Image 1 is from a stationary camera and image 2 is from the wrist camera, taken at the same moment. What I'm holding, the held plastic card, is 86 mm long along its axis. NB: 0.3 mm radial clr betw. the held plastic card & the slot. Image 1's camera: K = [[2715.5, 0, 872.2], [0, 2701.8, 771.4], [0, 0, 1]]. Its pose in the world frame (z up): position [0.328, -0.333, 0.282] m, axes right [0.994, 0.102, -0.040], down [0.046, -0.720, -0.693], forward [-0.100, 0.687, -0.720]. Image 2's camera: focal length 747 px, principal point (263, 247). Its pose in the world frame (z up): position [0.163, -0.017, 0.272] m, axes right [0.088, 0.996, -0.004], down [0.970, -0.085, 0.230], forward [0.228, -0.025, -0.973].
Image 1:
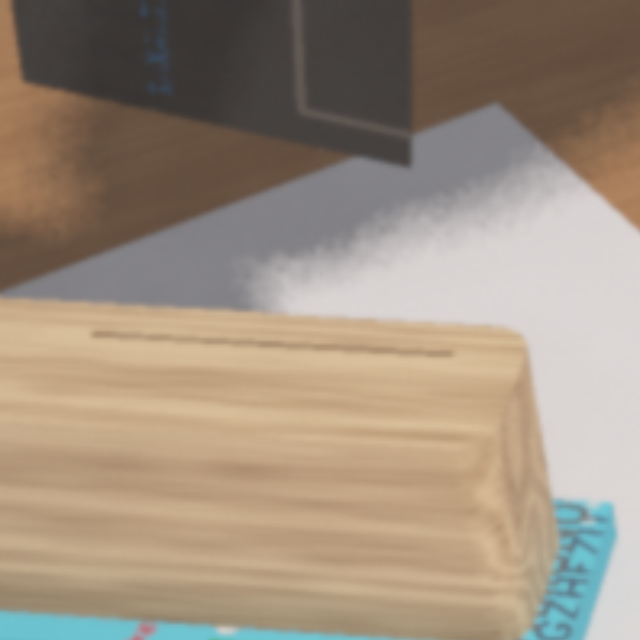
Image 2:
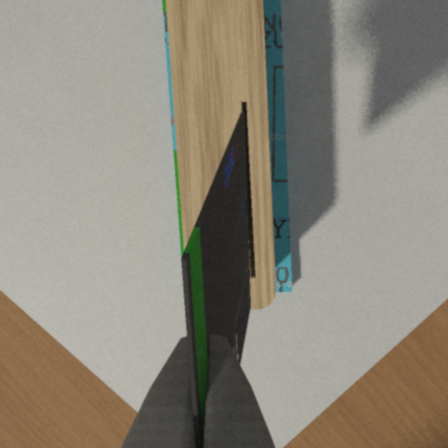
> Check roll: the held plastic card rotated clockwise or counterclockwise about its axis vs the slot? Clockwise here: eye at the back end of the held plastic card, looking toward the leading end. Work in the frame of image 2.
Clockwise
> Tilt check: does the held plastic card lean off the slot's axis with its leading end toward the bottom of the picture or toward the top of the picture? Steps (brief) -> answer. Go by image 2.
Leading end at (246, 214)
50 mm back along its center line: (223, 306)
If it were straight, that would be at (239, 262)
The difference has a component of 45.3 px toward the bottom of the picture
At about 4.88 px/mm, that's 45.3 / 4.88 = 9.3 mm
Its back end leans asin(9.3 / 50) = 11° that way, so its leading end points toward the top of the picture
Final answer: Up
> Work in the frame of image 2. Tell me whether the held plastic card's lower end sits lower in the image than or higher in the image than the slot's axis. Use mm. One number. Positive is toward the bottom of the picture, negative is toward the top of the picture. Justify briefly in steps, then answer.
Leading end at (246, 214), slot at (248, 191)
Gap along the axis ≈ 36.6 mm
Pushed straight in, it lands at (249, 192)
Its miss has a component of 0.2 px toward the bottom of the picture
Scale that way ≈ 3.22 px/mm
Offset = 0.2 / 3.22 = 0.1 mm
Final answer: 0.1
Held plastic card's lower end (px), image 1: (217, 124)
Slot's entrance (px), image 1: (270, 342)
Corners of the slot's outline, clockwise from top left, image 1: (98, 329), (448, 349), (445, 356), (94, 335)
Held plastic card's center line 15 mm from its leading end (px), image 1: (210, 33)
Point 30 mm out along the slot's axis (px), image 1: (226, 167)
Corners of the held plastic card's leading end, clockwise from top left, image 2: (241, 117), (244, 117), (251, 301), (247, 301)
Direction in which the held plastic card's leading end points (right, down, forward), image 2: [0.07, -0.41, 0.91]
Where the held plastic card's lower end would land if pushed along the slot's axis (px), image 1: (271, 341)
